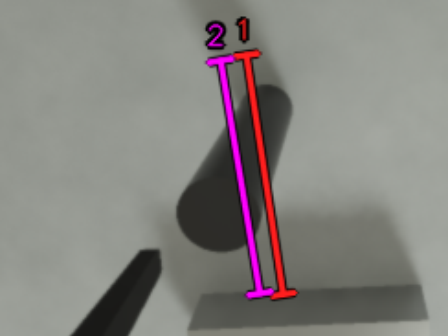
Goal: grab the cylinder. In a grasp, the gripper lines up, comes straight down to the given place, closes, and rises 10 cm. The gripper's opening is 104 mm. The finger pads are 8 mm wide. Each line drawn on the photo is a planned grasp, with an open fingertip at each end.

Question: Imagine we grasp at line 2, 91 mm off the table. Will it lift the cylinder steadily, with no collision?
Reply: Yes
